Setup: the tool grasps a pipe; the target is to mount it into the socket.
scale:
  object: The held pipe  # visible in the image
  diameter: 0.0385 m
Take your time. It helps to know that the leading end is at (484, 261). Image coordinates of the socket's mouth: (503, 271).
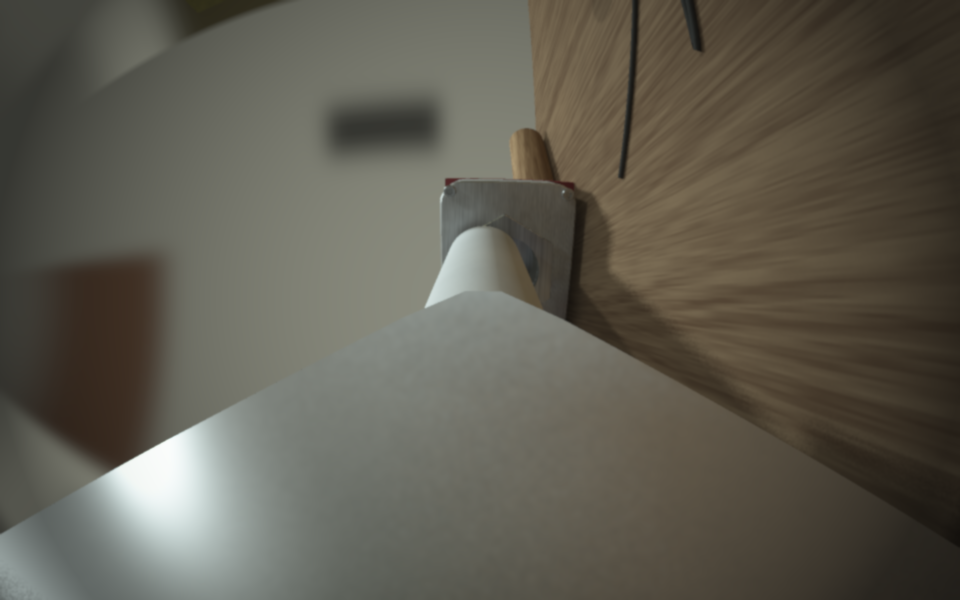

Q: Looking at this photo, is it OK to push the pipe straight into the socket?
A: Not yet. Shift the pipe 9.7 mm right and 7.7 mm to the far side. Then slide it straight in.

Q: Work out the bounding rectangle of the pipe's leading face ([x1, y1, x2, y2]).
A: [448, 226, 519, 295]

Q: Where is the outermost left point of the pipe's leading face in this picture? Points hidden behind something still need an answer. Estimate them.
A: (448, 266)

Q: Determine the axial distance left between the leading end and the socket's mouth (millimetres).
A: 3.4 mm

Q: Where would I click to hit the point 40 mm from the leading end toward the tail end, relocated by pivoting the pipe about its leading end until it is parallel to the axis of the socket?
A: (484, 287)

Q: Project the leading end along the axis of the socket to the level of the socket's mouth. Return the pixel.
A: (483, 260)

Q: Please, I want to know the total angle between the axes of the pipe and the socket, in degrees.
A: 1 degree
